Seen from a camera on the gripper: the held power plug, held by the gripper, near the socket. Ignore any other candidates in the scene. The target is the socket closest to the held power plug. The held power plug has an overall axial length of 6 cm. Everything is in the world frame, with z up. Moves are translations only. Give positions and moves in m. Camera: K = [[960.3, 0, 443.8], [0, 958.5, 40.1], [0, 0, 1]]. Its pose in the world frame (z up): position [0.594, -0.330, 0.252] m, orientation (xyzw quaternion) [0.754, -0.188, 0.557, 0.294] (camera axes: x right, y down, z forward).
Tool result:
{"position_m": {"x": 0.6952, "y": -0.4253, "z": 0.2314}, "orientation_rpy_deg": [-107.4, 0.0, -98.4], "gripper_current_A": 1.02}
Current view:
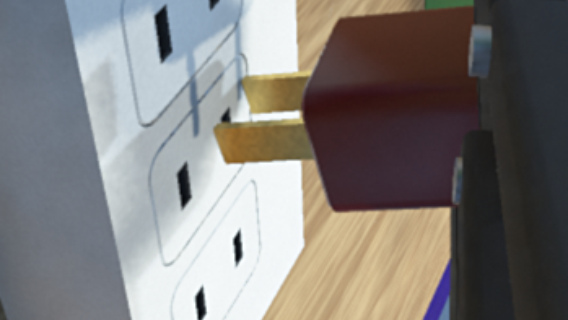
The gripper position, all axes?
{"x": 0.6952, "y": -0.4253, "z": 0.2314}
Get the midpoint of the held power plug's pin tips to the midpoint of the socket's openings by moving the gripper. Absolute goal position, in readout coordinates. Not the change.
{"x": 0.6898, "y": -0.4290, "z": 0.2294}
